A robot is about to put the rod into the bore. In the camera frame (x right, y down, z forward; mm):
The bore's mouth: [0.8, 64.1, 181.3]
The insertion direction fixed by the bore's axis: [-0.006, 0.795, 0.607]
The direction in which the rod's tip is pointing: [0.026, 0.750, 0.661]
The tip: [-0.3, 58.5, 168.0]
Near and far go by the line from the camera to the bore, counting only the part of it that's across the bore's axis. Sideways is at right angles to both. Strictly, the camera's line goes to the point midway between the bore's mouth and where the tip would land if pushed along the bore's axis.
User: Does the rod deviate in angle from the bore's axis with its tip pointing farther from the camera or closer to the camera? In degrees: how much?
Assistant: Farther, 4°
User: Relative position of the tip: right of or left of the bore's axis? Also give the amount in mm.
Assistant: Left, 1.0 mm
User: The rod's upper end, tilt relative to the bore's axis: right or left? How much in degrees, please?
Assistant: Left, 2°
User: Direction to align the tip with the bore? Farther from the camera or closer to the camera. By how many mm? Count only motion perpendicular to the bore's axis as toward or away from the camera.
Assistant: Farther, 7.2 mm
